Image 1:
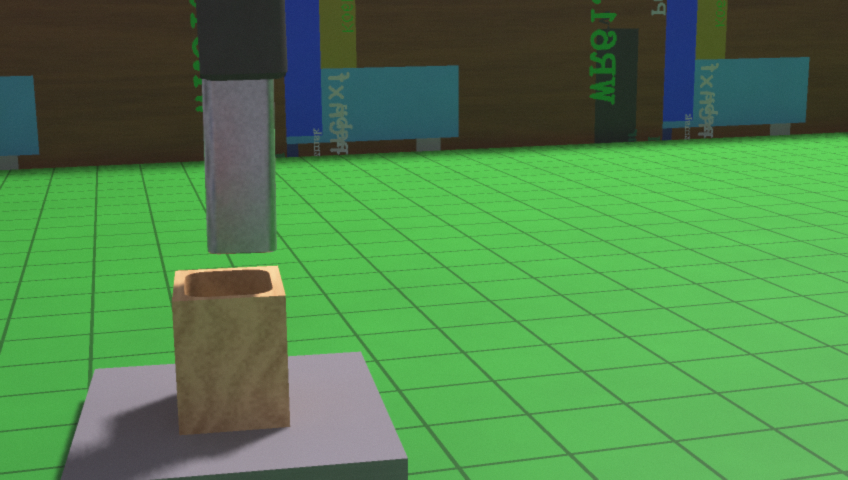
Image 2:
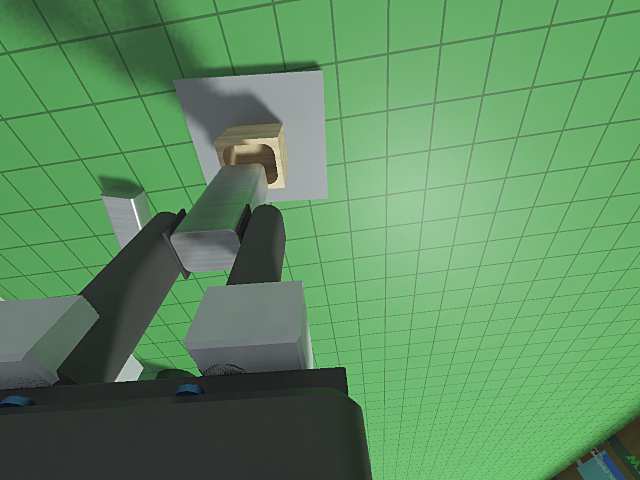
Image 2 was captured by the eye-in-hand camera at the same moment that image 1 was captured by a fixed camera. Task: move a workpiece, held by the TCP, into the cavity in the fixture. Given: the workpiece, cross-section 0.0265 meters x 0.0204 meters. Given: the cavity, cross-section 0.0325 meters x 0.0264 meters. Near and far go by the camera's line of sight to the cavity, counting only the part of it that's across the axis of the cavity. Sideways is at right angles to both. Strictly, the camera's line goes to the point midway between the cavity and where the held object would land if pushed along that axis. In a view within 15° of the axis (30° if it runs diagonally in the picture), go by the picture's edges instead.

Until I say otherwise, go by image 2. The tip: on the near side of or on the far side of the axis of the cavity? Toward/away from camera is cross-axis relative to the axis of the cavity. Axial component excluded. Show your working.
Image 2: tip at (245, 180), cavity at (251, 166)
Image 1: tip at (241, 244), cavity at (228, 282)
Let g be the gap along the axis, d the offset away from image 2's camera, and s the offset to the right in image 2
s ≈ 0.8 mm
In image 2 it looks 9.4 mm out along the axis: 0.39 g + 0.92 d - 0.01 s = 9.4
In image 1 it looks 11.4 mm out along the axis: 0.97 g - 0.14 d + 0.19 s = 11.4
Solving: g = 12.3 mm, d = 5.0 mm
So: Far side
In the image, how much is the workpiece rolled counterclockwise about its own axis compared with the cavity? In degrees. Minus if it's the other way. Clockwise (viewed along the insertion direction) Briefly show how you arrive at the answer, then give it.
Across its tip, its midline runs from (223, 181) to (266, 178)
Matched to the cavity, that would run from (223, 181) to (266, 179)
So it's rolled about 1° counterclockwise
So: 1
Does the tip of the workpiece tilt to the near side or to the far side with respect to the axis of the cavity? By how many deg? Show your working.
Tip at (245, 180)
50 mm back along its center line: (223, 225)
If it were straight, that would be at (223, 223)
The difference has a component of 1.4 px to the far side
At about 1.77 px/mm, that's 1.4 / 1.77 = 0.8 mm
Its tail end leans asin(0.8 / 50) = 1° that way, so its tip points to the near side
So: Near side, 1°
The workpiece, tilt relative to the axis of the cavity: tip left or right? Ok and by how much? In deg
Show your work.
Tip at (245, 180)
50 mm back along its center line: (223, 225)
If it were straight, that would be at (223, 223)
The difference has a component of 0.9 px right
At about 2.33 px/mm, that's 0.9 / 2.33 = 0.4 mm
Its tail end leans asin(0.4 / 50) = 0° that way
So: 0°
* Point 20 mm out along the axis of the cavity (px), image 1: (225, 218)
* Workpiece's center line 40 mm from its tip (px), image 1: (237, 112)
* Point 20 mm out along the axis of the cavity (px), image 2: (244, 178)
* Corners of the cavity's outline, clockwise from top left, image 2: (220, 146), (273, 143), (279, 183), (231, 186)
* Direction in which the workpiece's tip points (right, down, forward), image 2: [-0.03, -0.60, 0.80]
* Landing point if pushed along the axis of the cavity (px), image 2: (248, 172)
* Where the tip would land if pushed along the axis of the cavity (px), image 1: (242, 283)
